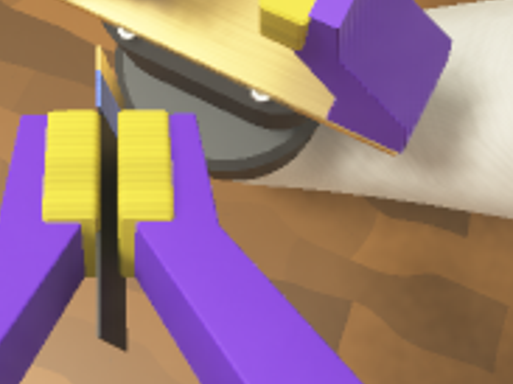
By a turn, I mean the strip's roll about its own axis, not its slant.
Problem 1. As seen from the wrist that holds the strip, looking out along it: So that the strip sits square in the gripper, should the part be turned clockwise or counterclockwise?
Clockwise

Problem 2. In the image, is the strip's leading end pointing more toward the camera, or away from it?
Away

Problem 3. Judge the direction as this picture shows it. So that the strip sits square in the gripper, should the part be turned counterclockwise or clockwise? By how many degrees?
11 degrees clockwise

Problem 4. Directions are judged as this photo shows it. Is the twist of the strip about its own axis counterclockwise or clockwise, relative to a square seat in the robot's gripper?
Counterclockwise
